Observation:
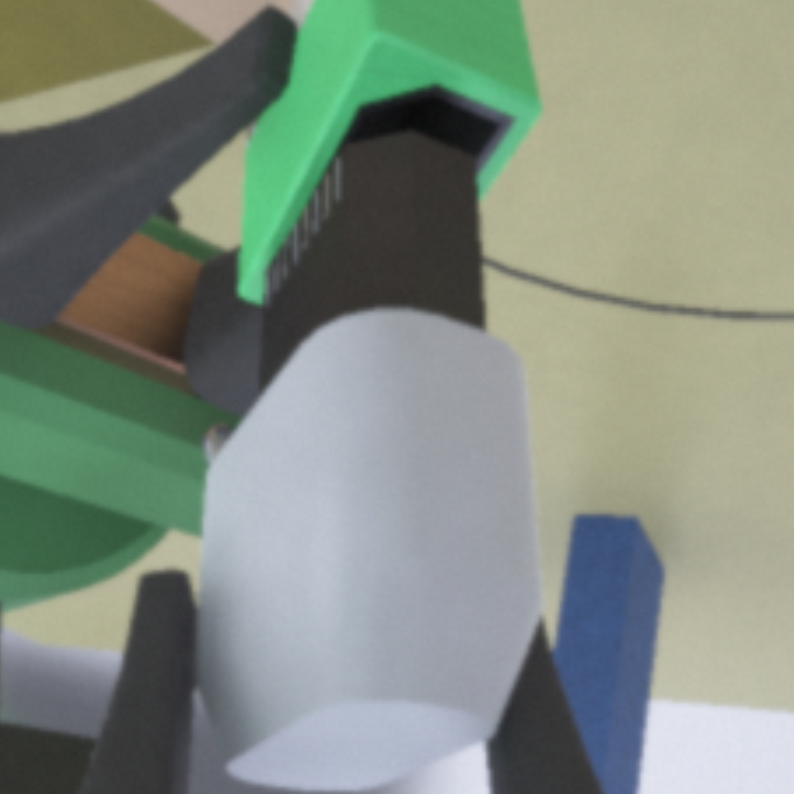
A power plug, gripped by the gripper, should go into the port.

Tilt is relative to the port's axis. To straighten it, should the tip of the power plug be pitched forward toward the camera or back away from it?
The tip should be pitched back away from the camera.
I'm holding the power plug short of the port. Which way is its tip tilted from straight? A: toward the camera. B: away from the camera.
A
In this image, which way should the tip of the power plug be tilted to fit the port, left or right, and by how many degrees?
Left, 2 degrees
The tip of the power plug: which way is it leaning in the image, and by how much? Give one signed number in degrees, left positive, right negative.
-2°
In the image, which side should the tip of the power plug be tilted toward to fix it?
Left
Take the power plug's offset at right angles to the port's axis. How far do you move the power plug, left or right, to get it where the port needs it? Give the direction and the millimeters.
2 mm right
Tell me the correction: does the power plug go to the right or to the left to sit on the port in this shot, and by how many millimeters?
To the right, 2 millimeters
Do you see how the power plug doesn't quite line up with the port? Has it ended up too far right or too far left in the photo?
It's ended up too far left.
